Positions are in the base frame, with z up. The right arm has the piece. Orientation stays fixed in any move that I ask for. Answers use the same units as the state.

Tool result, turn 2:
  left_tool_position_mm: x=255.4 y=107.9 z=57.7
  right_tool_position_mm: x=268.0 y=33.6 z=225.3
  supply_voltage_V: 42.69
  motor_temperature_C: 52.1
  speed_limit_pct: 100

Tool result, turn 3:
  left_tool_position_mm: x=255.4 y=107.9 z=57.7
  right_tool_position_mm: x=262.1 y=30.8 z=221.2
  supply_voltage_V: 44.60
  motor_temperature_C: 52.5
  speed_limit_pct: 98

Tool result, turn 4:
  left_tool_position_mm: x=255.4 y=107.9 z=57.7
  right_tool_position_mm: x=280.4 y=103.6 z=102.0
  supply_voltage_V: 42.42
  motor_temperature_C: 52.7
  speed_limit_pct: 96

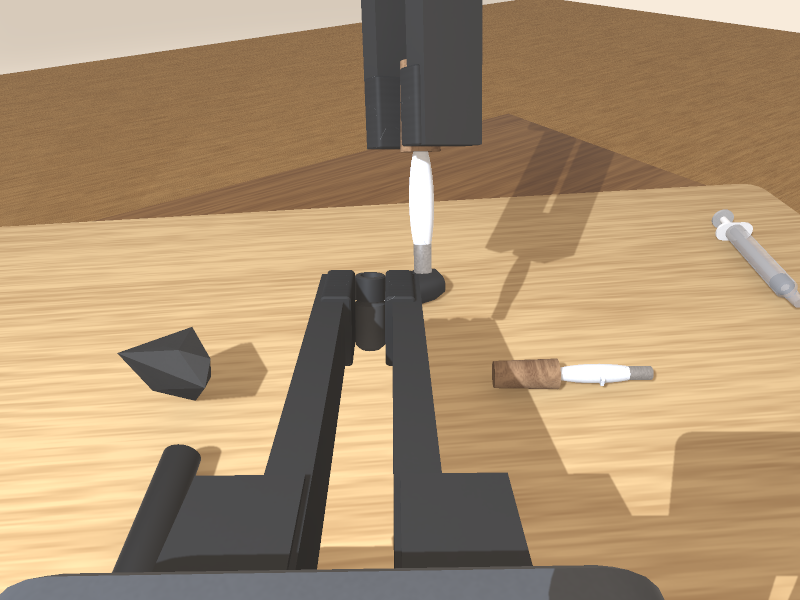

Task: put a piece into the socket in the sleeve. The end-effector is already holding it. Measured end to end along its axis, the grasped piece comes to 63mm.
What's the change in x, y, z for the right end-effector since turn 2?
x=12.4 y=70.0 z=-123.3
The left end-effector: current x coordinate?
255.4
